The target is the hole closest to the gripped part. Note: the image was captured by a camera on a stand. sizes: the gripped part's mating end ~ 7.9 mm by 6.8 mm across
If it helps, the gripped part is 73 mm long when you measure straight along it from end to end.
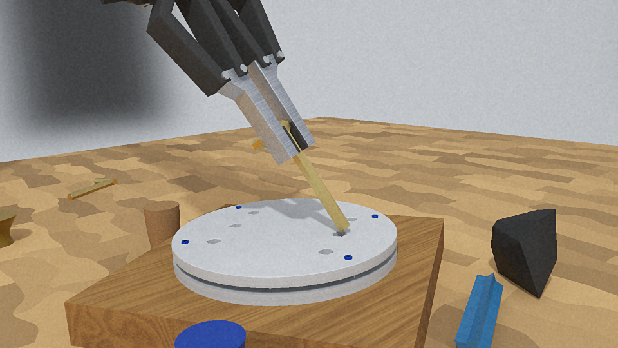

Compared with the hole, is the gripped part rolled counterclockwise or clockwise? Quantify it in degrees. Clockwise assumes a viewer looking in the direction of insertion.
Hard to tell from this view: probably between 32° clockwise and 3° counterclockwise. I'd look again from closer, or from another side.
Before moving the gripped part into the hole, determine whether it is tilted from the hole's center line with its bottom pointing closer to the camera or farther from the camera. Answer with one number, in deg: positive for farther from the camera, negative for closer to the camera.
-7
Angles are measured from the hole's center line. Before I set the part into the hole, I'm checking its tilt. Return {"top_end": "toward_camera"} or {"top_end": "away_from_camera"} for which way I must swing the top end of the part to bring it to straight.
{"top_end": "toward_camera"}
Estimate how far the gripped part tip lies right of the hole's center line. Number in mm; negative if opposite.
+3.3
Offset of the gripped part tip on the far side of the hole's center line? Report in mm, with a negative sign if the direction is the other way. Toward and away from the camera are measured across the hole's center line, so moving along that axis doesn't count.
+0.6
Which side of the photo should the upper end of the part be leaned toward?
The right.
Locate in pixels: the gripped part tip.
(345, 228)
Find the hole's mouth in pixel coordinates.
(339, 233)
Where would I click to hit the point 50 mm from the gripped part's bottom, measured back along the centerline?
(299, 156)
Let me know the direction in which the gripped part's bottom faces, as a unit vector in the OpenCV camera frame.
[0.54, 0.84, 0.06]
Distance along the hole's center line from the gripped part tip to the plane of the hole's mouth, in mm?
3.1 mm
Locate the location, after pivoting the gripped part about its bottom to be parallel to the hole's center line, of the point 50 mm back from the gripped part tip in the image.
(343, 144)
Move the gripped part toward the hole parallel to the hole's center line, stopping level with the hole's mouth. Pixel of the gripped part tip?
(345, 233)
